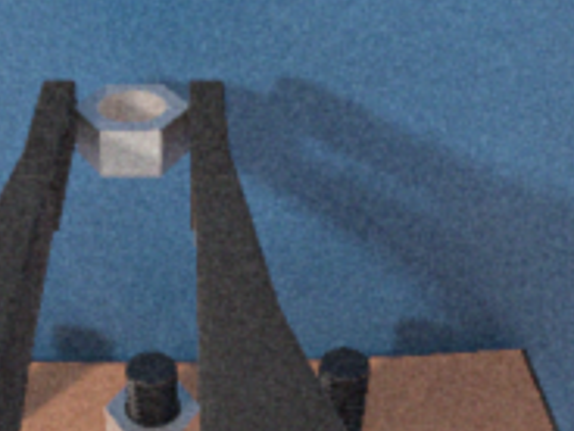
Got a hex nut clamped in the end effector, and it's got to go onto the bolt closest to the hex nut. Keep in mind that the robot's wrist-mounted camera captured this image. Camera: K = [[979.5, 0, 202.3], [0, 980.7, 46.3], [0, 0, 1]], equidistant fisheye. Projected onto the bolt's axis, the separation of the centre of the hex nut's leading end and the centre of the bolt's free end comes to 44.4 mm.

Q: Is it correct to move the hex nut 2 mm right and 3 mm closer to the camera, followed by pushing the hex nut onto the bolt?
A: Yes. It's already straight, so go ahead.
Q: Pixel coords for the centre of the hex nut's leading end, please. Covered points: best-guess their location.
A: (133, 152)
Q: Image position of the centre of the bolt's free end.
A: (151, 367)
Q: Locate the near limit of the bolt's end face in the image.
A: (152, 384)
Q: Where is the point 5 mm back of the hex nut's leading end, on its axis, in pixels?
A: (132, 125)
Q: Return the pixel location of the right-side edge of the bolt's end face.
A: (177, 366)
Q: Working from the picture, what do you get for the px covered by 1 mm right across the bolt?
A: 5.4
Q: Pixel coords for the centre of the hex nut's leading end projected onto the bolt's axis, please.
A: (143, 161)
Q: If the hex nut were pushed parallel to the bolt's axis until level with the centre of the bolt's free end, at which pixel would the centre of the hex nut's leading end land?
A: (142, 356)
